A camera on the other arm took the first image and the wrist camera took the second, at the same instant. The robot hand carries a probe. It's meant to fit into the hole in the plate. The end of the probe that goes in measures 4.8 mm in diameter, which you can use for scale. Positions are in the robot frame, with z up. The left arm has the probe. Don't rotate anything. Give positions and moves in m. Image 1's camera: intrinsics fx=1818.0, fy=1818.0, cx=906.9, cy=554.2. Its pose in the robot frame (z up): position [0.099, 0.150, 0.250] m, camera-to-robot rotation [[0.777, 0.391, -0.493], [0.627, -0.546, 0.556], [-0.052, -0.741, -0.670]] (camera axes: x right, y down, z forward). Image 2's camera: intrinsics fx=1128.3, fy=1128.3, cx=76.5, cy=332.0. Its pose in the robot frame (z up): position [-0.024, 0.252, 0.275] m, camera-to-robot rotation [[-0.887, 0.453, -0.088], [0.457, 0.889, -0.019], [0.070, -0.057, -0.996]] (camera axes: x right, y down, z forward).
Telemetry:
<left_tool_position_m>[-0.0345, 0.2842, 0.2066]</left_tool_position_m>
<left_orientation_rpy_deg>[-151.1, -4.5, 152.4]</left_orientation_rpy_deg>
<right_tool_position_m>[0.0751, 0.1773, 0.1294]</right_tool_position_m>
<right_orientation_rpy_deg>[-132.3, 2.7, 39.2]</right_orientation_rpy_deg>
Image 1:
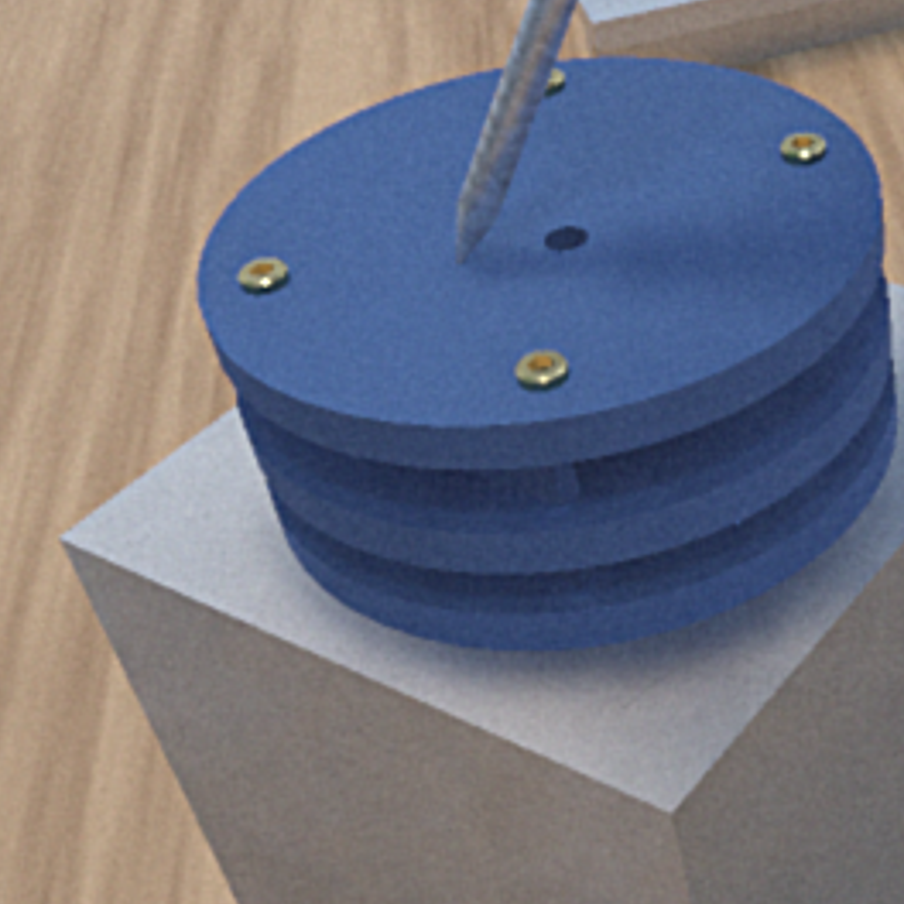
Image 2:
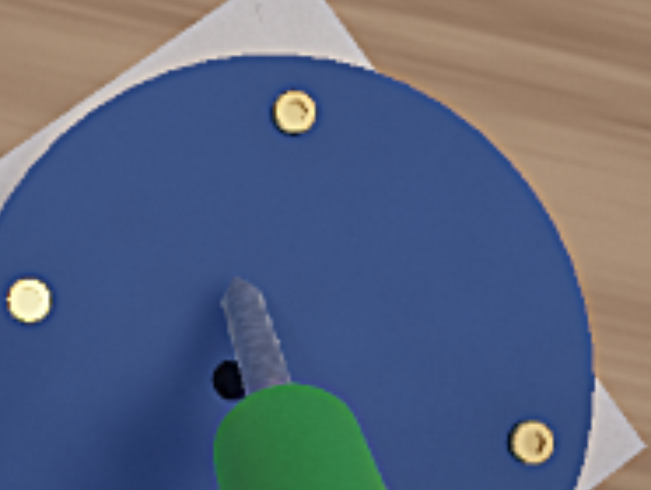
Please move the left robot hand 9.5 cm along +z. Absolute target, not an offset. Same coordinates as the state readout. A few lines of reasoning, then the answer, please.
Now at [-0.0345, 0.2842, 0.2066]
Move by [0.0000, 0.0000, 0.0950]
x: -0.0345 + 0.0000 = -0.0345
y: 0.2842 + 0.0000 = 0.2842
z: 0.2066 + 0.0950 = 0.3016
Final answer: [-0.0345, 0.2842, 0.3016]
